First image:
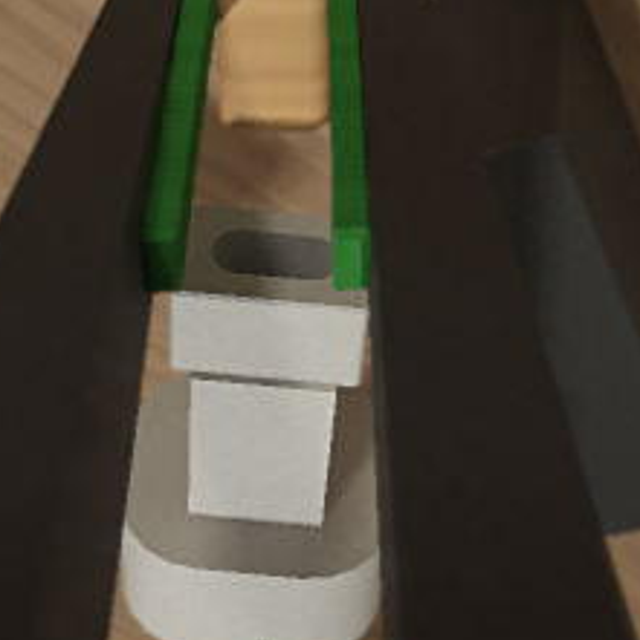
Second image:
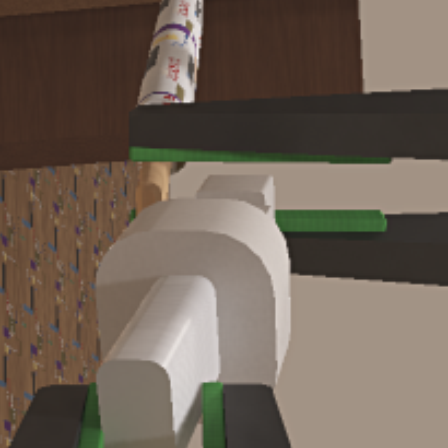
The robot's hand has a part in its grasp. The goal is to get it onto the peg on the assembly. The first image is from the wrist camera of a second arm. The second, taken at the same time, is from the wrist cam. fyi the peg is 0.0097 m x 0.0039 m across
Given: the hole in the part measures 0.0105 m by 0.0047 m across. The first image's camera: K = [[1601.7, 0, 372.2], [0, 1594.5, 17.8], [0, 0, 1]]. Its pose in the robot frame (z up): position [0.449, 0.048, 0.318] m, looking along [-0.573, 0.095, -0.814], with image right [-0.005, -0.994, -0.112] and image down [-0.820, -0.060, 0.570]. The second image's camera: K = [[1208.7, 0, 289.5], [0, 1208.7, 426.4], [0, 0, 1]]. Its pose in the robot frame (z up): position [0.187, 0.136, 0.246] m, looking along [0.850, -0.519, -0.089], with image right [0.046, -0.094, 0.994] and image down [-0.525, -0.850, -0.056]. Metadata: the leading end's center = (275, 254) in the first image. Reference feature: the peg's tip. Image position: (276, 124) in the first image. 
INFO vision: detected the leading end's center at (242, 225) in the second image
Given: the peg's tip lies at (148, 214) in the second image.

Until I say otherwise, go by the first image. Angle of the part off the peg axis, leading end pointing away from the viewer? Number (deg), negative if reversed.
-10

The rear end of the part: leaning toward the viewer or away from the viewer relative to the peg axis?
away

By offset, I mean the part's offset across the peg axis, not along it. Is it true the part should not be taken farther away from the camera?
No

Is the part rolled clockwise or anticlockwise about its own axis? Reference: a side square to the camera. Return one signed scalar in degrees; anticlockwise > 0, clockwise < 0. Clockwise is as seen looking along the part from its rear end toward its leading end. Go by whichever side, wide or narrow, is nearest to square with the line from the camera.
3

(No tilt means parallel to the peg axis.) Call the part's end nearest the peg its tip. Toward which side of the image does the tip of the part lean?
Right

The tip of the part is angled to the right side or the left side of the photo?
It is angled to the right side.
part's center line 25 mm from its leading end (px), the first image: (263, 439)
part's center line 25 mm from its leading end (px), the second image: (213, 280)
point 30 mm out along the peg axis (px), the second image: (134, 297)
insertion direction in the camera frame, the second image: [-0.04, -0.52, 0.85]
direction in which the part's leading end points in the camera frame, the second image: [0.12, -0.44, 0.89]
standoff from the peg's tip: 3.0 mm
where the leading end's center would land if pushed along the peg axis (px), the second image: (242, 218)
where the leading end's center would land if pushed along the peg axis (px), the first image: (275, 225)

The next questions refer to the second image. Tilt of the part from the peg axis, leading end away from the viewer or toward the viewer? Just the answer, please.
away

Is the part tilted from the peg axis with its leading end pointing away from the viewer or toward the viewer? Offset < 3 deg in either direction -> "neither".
away
